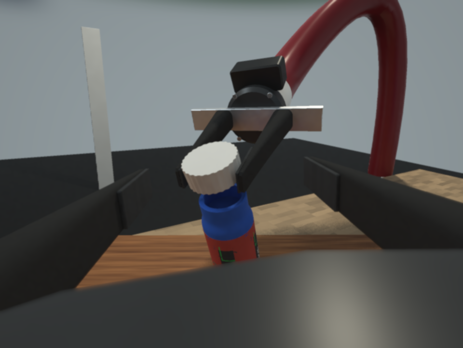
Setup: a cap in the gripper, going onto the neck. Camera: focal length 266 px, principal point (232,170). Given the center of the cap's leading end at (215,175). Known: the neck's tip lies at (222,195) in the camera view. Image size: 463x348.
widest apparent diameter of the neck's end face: 47 px
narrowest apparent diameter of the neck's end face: 27 px
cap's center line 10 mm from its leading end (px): (211,163)
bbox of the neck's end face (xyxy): [199, 182, 245, 211]
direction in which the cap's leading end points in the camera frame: [0.24, 0.78, 0.57]
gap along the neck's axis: 13 mm
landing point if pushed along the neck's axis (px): (219,191)
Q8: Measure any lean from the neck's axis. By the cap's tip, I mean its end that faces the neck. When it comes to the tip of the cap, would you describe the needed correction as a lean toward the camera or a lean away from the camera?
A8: Toward
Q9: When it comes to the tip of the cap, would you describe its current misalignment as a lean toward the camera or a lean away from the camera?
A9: Away
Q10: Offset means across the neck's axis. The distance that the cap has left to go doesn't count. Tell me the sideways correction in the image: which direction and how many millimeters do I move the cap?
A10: Right, 1 mm
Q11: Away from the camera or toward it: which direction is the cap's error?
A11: Away from the camera.
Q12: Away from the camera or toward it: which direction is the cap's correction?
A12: Toward the camera.
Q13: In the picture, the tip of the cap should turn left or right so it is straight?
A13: left
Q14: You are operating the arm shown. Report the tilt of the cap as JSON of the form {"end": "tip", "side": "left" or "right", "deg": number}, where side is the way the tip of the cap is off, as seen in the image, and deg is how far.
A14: {"end": "tip", "side": "right", "deg": 6}
